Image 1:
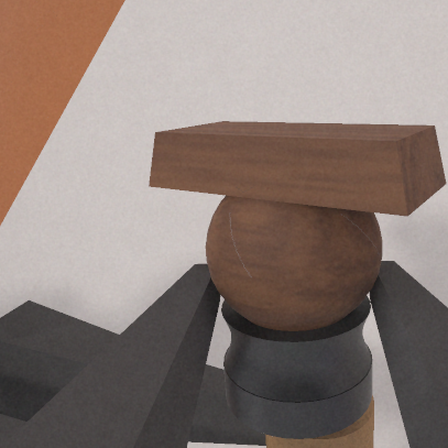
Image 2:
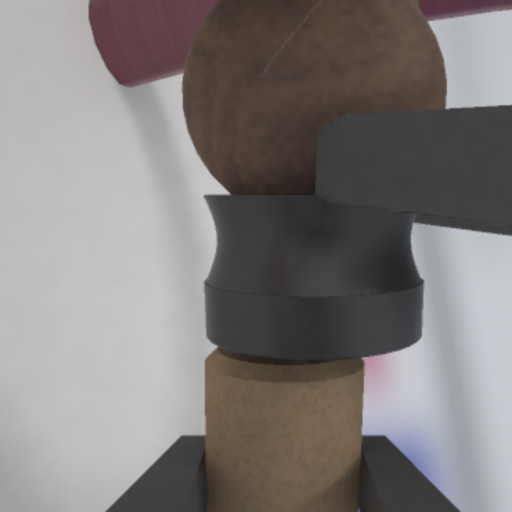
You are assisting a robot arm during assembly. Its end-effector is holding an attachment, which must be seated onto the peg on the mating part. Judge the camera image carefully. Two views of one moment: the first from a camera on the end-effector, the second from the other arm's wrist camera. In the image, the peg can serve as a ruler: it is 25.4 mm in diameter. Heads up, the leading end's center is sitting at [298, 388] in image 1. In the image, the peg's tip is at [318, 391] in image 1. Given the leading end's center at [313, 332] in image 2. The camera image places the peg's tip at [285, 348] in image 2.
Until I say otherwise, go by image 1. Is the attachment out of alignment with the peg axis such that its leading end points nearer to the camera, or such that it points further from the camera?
nearer
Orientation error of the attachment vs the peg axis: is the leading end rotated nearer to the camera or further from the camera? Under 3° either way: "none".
none
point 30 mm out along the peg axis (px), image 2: [287, 152]
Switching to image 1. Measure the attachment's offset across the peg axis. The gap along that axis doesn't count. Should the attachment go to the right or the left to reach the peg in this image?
The right
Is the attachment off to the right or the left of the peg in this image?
The left
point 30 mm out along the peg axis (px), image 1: [317, 271]
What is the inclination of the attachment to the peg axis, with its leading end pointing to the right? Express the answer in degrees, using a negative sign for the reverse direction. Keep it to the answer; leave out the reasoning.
1
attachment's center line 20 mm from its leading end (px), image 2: [313, 198]
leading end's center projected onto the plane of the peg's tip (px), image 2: [313, 354]
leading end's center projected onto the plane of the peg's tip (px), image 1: [298, 401]
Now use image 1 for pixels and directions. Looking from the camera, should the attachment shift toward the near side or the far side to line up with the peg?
Far side
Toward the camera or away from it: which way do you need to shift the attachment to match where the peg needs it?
Away
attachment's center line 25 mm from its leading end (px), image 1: [295, 283]
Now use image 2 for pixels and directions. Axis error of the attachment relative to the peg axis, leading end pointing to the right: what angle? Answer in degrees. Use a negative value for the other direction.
1
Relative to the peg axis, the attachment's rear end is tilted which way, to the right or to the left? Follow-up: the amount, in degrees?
1° left
